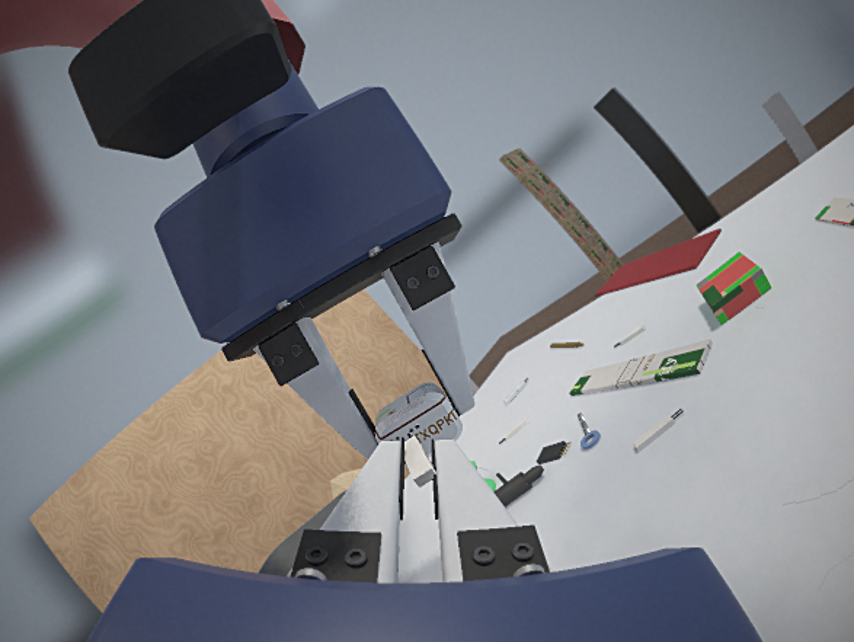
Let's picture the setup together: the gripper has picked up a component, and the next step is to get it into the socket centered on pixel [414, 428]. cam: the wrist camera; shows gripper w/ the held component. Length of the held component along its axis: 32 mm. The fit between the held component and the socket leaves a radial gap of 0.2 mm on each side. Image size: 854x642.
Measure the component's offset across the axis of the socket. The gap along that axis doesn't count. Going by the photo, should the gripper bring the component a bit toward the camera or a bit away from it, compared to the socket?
A bit toward the camera, 1 mm.
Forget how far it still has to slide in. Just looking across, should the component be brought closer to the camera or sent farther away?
closer
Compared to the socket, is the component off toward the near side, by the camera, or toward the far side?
Toward the far side, 1 mm.
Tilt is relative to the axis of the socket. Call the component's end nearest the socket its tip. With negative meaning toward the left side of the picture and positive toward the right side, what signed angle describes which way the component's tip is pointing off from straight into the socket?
-6°
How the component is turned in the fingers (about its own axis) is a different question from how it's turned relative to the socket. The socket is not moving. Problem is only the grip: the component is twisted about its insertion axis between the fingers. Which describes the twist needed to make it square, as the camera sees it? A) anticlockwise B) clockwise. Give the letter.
B
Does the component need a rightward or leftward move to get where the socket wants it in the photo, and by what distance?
Rightward, 3 mm
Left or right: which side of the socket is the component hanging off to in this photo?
left
